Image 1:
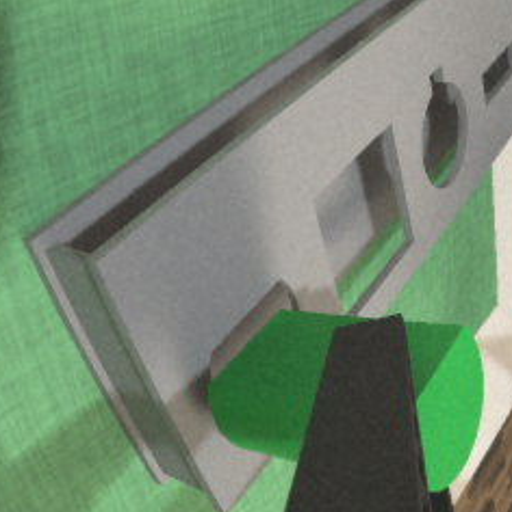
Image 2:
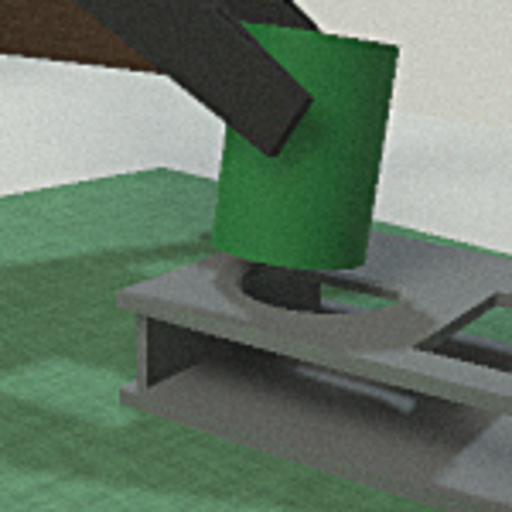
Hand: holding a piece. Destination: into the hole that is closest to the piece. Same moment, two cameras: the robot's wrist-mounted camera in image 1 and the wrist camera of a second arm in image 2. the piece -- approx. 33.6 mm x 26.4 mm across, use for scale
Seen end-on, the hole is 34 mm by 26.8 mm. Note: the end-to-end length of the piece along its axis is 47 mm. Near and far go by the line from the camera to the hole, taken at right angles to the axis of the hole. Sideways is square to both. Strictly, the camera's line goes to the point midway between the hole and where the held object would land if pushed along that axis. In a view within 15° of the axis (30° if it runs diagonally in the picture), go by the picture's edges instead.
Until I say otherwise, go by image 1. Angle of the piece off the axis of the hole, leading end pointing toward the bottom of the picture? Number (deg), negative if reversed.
+6

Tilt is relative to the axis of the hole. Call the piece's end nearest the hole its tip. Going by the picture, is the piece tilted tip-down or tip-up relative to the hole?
tip-down

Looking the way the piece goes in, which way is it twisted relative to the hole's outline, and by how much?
Clockwise, 3°

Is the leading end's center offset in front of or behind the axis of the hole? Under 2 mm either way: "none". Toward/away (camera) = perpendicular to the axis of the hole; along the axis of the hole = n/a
In front

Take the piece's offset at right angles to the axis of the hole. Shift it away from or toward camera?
Away

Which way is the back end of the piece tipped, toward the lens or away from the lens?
Toward the lens

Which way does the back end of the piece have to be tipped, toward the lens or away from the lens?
Away from the lens
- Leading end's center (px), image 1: (260, 377)
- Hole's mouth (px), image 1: (261, 346)
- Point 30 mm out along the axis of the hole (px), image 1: (371, 376)
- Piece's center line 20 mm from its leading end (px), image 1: (333, 390)
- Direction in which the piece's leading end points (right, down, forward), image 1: [-0.85, 0.05, 0.52]
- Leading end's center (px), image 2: (288, 251)
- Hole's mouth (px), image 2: (322, 285)
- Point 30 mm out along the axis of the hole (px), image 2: (330, 146)
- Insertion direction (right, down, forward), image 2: [-0.08, 0.94, 0.32]
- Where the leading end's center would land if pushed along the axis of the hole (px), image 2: (287, 277)
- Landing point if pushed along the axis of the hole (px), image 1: (240, 371)

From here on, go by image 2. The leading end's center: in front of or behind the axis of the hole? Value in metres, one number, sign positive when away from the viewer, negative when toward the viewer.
+0.004

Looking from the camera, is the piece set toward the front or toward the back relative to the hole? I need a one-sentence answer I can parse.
It is set toward the back.

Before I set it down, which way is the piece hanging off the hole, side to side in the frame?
Left

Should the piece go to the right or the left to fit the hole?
It should go to the right.
